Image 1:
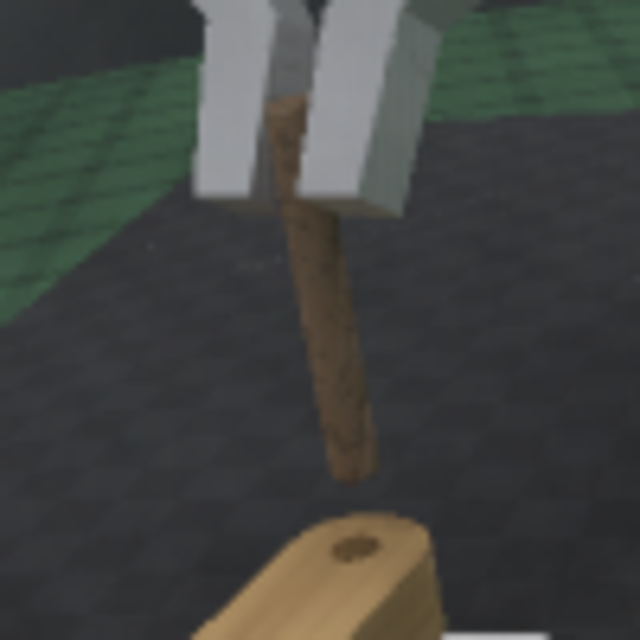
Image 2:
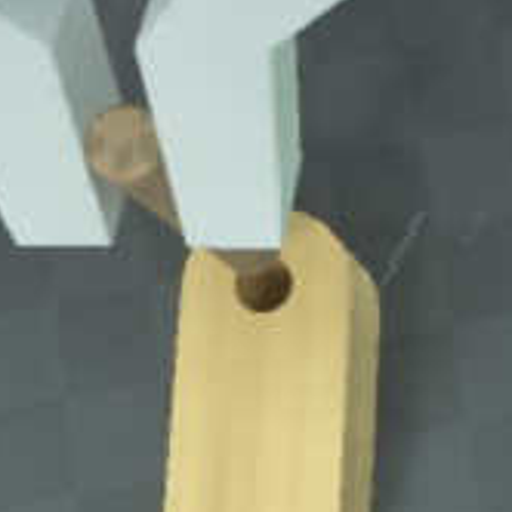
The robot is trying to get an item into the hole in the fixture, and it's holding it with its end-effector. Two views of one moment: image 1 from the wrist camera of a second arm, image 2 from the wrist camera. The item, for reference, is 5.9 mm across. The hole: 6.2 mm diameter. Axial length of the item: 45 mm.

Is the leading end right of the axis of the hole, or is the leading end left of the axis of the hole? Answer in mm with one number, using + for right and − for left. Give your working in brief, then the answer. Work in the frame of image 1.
Leading end at [356, 471], hole at [355, 548]
Gap along the axis ≈ 9.1 mm
Pushed straight in, it lands at [368, 539]
Its miss has a component of 15.4 px right
Scale that way ≈ 8.39 px/mm
Offset = 15.4 / 8.39 = 1.8 mm
Final answer: 1.8
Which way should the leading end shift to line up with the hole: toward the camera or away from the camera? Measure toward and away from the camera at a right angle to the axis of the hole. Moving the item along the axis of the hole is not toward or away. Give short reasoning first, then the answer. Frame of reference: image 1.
Image 1: leading end at [356, 471], hole at [355, 548]
Image 2: leading end at [252, 246], hole at [263, 284]
Let g be the gap along the axis, d the offset away from image 1's camera, and s the offset to the right in image 1
s ≈ 1.8 mm
In image 1 it looks 8.8 mm out along the axis: 0.88 g + 0.48 d = 8.8
In image 2 it looks 3.2 mm out along the axis: 0.25 g + 0.91 d - 0.33 s = 3.2
Solving: g = 9.1 mm, d = 1.7 mm
Final answer: Toward
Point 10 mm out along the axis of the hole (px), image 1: [340, 474]
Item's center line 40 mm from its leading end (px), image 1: [297, 142]
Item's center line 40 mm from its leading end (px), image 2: [141, 155]
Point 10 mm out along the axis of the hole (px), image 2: [242, 268]
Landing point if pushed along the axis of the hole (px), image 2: [270, 262]
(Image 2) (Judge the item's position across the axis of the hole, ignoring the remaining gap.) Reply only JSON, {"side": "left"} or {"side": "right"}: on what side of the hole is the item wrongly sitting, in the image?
{"side": "right"}
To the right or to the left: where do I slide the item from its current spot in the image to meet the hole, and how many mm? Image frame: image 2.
To the left, 0.6 mm
